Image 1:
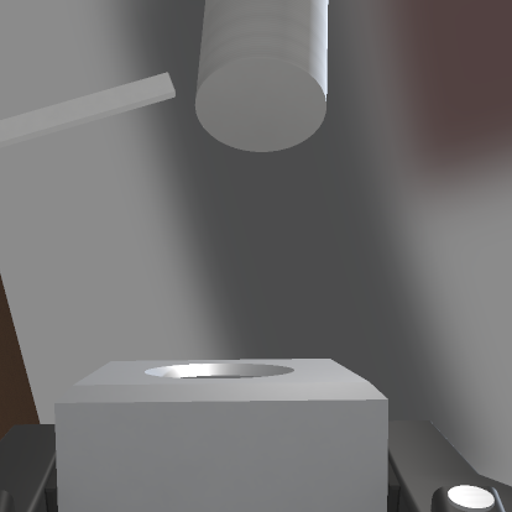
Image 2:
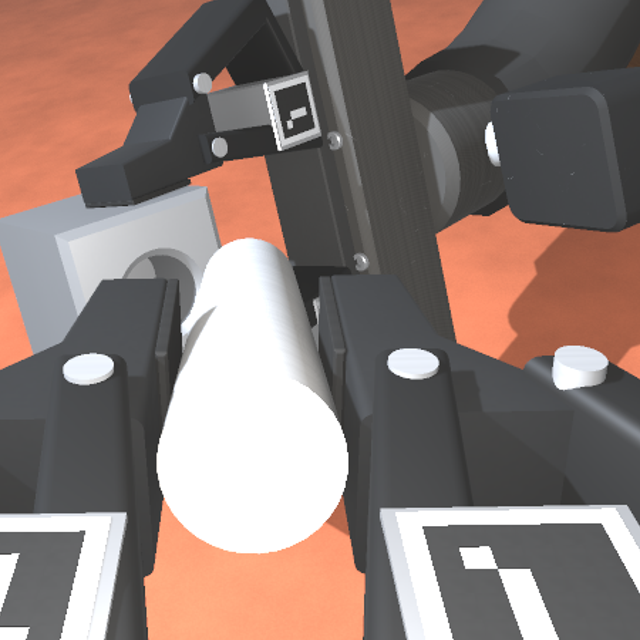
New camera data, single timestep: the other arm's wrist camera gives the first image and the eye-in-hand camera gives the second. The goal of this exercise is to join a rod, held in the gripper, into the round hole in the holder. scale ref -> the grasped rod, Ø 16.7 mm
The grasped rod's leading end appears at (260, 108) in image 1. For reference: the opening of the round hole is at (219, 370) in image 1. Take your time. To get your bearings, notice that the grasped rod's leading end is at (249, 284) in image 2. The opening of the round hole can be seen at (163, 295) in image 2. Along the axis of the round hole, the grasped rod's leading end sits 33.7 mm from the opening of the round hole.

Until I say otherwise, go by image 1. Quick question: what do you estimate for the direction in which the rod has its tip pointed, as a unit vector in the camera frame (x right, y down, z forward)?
[-0.07, 0.92, -0.39]
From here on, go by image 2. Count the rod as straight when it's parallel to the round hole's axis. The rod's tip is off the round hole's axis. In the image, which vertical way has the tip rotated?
Up
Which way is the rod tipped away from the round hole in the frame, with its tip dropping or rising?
rising
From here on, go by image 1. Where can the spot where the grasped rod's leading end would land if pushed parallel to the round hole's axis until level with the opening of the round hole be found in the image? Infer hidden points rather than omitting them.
(261, 372)
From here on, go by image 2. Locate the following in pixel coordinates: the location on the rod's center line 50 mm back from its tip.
(250, 360)
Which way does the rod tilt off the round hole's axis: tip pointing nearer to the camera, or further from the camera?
further
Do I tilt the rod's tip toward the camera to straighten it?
Yes.
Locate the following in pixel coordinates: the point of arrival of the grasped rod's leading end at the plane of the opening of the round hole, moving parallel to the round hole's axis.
(171, 265)
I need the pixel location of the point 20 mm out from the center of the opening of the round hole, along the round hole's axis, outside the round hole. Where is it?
(205, 309)
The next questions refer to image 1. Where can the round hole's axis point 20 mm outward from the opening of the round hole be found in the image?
(217, 221)
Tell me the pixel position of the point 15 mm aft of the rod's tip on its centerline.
(265, 21)
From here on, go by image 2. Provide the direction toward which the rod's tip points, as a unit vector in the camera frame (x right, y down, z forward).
[0.01, -0.14, 0.99]
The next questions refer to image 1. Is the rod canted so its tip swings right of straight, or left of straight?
Left
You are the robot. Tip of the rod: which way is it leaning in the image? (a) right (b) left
b
